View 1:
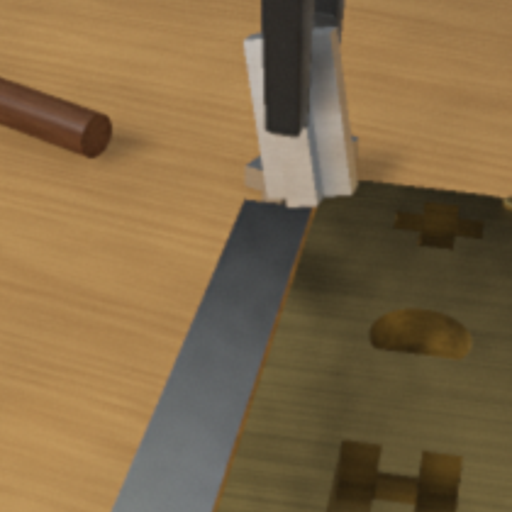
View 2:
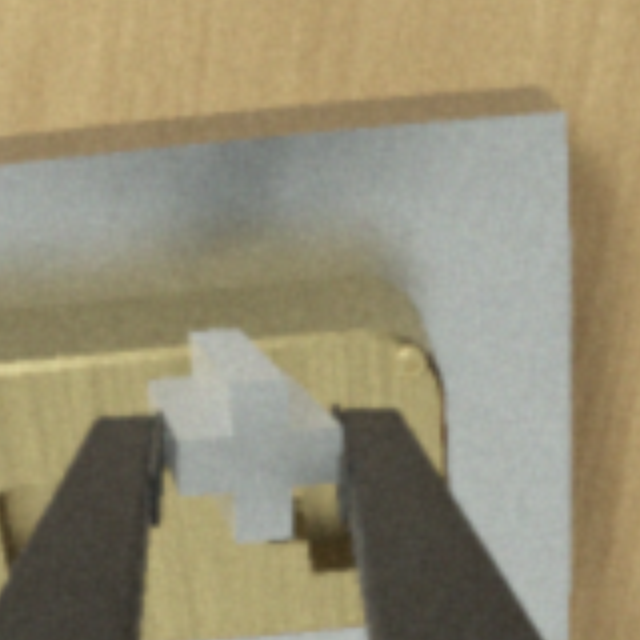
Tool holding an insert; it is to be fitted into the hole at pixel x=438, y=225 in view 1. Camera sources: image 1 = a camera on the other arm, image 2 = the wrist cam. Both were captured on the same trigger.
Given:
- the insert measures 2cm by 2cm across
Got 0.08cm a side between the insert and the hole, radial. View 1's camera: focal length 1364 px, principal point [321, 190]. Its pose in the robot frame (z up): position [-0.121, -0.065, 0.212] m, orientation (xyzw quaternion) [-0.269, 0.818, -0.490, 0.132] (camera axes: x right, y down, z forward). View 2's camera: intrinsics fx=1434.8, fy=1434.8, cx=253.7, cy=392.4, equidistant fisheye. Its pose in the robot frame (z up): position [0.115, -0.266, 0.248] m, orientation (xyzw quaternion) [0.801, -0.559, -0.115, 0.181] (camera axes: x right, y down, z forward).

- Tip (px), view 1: [312, 192]
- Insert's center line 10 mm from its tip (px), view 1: [306, 150]
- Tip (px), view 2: [217, 398]
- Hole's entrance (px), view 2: [331, 515]
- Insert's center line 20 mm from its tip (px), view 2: [238, 429]
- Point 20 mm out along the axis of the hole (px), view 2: [340, 581]
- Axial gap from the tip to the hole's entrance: 13.6 mm
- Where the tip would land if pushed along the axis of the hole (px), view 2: [218, 360]
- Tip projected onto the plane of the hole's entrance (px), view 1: [310, 242]
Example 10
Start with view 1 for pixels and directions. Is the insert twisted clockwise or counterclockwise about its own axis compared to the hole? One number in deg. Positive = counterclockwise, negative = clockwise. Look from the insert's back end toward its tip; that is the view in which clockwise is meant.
-4
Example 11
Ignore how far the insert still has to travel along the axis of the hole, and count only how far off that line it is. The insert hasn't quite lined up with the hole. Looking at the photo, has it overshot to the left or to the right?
It has overshot to the left.
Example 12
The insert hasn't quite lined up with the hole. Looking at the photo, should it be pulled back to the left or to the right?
It should be pulled back to the right.
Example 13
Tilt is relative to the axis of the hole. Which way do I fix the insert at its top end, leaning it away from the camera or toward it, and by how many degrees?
Toward the camera, 11°
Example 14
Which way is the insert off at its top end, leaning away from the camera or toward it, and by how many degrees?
Away from the camera, 11°
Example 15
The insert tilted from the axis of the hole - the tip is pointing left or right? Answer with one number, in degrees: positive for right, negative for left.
11
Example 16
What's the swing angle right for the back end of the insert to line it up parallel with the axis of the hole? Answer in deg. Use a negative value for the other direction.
11
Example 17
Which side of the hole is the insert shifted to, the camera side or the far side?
The camera side, 13.0 mm.
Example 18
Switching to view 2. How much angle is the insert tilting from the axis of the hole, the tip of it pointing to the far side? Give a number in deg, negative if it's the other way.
12
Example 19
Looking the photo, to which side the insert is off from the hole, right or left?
Left
